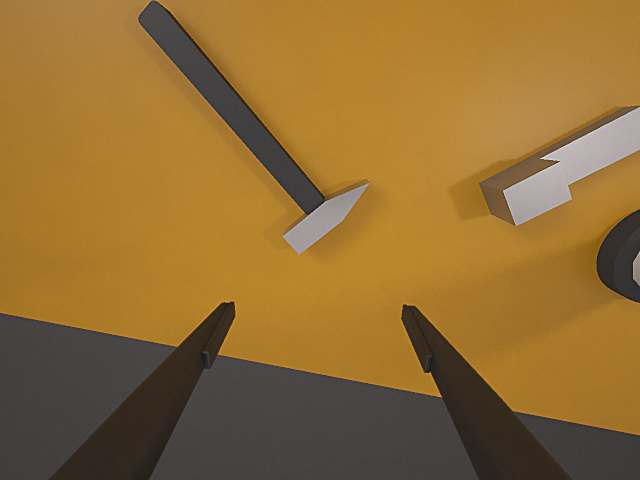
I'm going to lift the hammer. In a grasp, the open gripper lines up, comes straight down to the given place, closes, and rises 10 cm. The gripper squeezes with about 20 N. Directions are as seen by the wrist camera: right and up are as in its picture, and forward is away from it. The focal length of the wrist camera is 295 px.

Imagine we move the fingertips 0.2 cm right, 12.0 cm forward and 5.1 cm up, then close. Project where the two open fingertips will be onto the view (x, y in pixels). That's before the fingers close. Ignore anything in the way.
(281, 208) and (362, 210)

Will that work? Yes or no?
No
